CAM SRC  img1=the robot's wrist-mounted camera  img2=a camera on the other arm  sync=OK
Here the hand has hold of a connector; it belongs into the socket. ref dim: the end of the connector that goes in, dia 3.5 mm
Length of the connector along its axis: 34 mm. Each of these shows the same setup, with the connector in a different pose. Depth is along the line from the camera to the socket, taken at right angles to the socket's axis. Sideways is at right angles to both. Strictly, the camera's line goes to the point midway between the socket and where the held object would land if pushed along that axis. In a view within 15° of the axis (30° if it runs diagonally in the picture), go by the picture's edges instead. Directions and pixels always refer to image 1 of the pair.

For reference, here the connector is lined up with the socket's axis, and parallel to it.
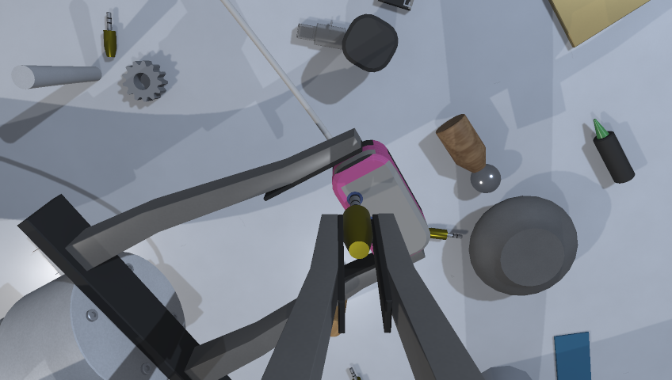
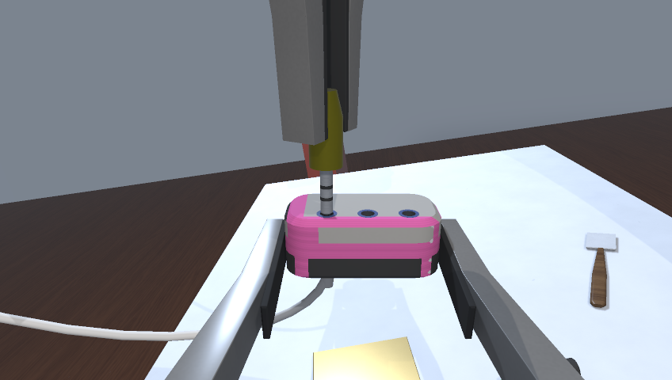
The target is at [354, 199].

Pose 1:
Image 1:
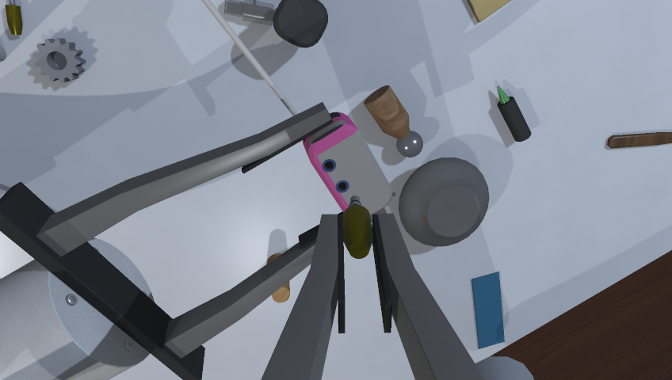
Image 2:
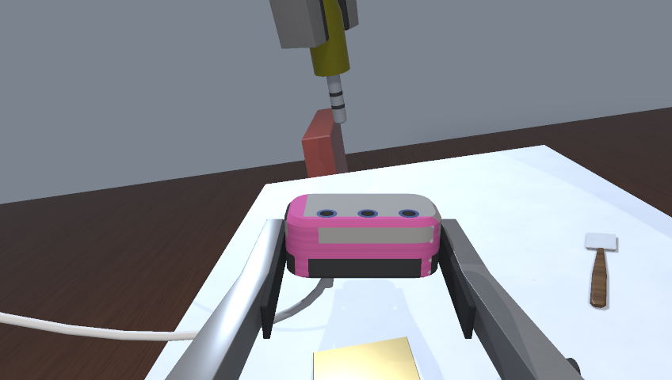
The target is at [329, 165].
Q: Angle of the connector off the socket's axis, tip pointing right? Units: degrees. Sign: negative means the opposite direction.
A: 10
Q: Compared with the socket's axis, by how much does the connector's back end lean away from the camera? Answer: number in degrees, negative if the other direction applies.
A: -8
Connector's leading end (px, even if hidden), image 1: [354, 199]
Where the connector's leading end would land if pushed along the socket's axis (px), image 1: [339, 169]

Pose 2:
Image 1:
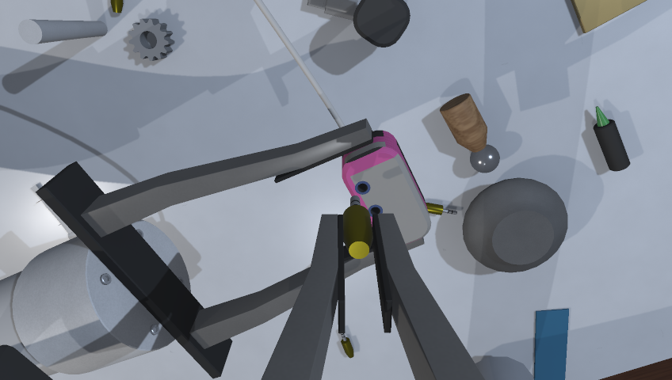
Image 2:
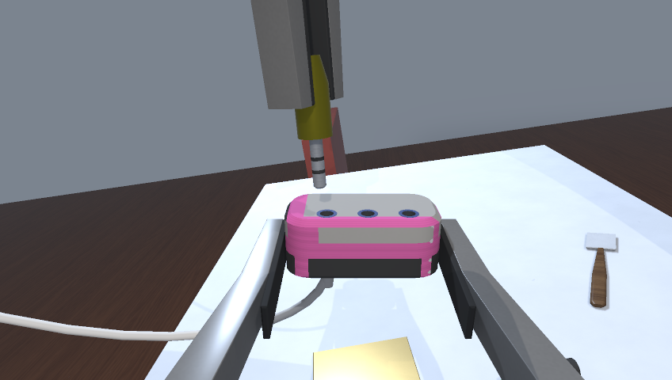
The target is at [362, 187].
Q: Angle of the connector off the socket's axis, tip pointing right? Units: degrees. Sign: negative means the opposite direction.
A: -1
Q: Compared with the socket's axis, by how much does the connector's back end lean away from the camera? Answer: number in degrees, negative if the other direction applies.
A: -5
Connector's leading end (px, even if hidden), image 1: [354, 199]
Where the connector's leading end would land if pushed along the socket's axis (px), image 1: [354, 187]
